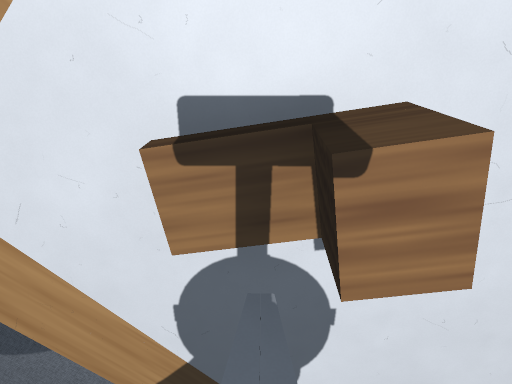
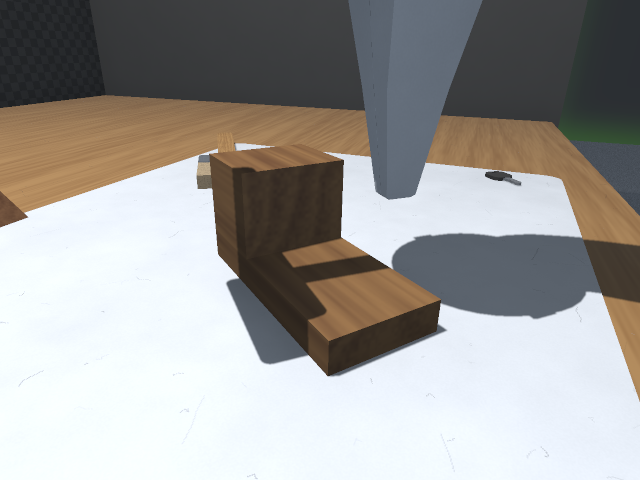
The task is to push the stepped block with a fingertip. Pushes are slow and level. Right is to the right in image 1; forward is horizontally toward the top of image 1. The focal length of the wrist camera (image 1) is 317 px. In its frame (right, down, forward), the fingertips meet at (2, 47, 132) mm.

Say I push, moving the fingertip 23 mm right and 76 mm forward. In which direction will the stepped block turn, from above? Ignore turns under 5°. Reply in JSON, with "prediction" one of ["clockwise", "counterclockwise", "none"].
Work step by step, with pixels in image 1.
The push goes from (260, 305) to (335, 123).
In image 1, it goes mostly up.
The center of mass is at (328, 190). Projected to the push's height, it's at (340, 217).
The push's line passes left of the center of mass.
Pushing up, left of the center of mass, turns it clockwise.
Answer: {"prediction": "clockwise"}

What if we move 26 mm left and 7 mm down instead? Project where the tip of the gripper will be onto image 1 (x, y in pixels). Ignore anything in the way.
(200, 293)

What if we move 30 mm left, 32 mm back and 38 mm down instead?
(208, 298)

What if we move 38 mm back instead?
(260, 368)

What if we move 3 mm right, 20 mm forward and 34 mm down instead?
(268, 223)

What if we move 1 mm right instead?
(263, 305)

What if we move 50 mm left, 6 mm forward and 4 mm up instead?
(136, 299)

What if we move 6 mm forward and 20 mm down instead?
(261, 265)
